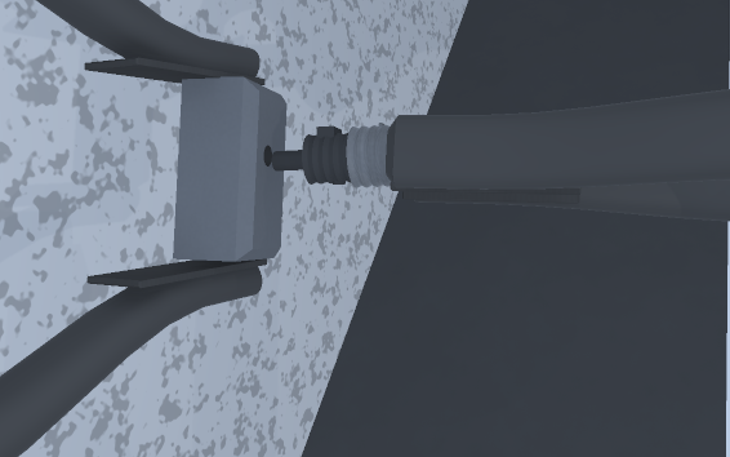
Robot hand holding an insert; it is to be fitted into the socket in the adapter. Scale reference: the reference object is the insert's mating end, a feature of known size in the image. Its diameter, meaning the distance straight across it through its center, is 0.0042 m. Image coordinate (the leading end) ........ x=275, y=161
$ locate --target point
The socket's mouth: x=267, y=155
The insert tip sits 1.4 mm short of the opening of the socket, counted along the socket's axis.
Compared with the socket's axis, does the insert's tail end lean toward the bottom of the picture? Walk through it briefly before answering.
Leading end at x=275, y=161
20 mm back along its center line: x=367, y=156
If it were straight, that would be at x=366, y=162
The difference has a component of 5.7 px toward the top of the picture
At about 4.88 px/mm, that's 5.7 / 4.88 = 1.2 mm
Its tail end leans asin(1.2 / 20) = 3° that way, so its leading end points toward the bottom of the picture
So: no
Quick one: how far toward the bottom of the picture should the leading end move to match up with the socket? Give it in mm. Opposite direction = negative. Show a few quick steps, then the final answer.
Leading end at x=275, y=161, socket at x=267, y=155
Gap along the axis ≈ 1.4 mm
Pushed straight in, it lands at x=269, y=161
Its miss has a component of 5.3 px toward the bottom of the picture
Scale that way ≈ 4.75 px/mm
Offset = 5.3 / 4.75 = 1.1 mm
So: -1.1
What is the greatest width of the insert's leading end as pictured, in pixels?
20 px
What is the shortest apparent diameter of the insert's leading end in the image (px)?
8 px
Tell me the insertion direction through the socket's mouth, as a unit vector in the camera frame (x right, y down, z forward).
[-0.98, -0.02, 0.21]
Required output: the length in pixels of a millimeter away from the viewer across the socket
1.9
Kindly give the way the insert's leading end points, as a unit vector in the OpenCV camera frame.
[-0.98, 0.04, 0.20]
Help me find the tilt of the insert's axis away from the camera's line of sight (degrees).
68°
